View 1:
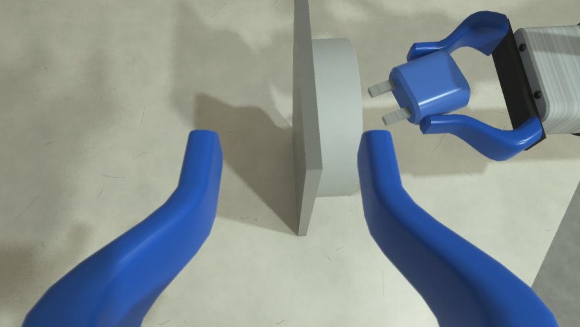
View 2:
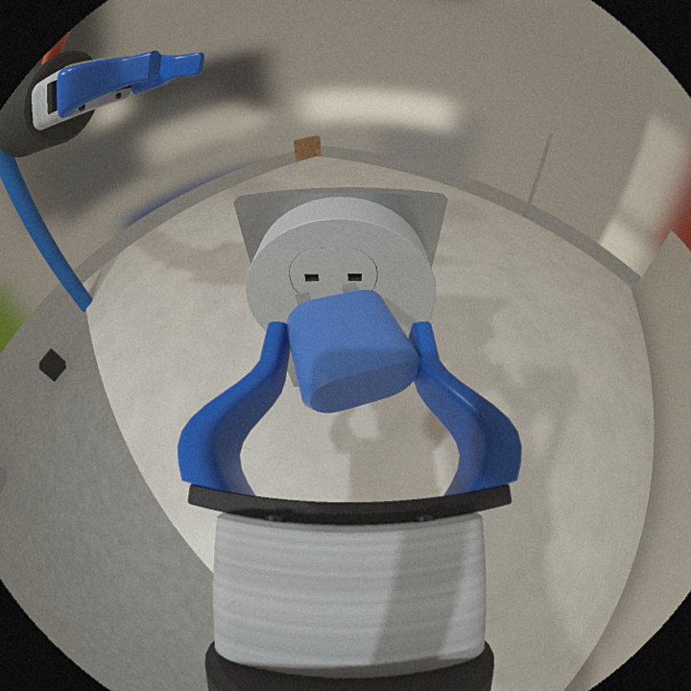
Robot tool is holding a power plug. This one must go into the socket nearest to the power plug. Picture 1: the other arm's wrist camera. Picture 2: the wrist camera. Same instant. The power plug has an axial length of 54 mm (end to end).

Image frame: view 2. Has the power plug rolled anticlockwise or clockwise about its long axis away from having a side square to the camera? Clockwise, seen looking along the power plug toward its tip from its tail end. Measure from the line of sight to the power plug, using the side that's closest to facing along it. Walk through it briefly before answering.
Across its tip, its midline runs from (295, 297) to (355, 285)
Square to the camera, that would run from (297, 302) to (354, 279)
So it's rolled about 13° clockwise
Final answer: Clockwise
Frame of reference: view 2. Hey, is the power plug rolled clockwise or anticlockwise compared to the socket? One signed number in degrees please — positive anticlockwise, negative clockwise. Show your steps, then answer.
Across its tip, its midline runs from (295, 297) to (355, 285)
Matched to the socket, that would run from (295, 297) to (355, 285)
So it's rolled about 0°
Final answer: 0
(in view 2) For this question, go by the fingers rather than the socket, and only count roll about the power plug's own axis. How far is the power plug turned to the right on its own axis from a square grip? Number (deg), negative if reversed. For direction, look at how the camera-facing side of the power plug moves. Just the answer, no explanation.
-1
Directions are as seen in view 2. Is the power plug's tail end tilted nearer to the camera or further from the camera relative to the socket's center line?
Nearer
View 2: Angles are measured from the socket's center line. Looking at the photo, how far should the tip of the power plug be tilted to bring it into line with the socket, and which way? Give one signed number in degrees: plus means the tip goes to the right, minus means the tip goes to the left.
17°
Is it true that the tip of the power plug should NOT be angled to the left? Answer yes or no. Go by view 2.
yes
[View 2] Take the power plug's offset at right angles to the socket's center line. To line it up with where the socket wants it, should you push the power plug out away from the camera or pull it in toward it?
Push out
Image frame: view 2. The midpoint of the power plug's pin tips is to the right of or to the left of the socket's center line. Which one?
Left
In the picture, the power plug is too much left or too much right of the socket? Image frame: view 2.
Too much left
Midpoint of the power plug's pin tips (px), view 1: (376, 106)
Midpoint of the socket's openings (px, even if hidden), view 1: (351, 108)
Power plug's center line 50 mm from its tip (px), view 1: (447, 80)
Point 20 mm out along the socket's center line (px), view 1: (381, 106)
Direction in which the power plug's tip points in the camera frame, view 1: [-0.93, 0.35, -0.04]
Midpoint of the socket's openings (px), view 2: (333, 277)
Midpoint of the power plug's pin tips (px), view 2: (325, 291)
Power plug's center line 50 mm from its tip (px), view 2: (361, 378)
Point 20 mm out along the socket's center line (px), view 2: (331, 304)
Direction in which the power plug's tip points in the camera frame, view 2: [-0.30, -0.71, 0.63]
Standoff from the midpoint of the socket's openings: 15.5 mm
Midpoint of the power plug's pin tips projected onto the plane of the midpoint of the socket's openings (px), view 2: (327, 270)
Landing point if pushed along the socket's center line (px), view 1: (352, 108)
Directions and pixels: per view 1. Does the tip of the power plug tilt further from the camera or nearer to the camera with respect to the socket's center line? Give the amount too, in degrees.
Nearer, 4 degrees
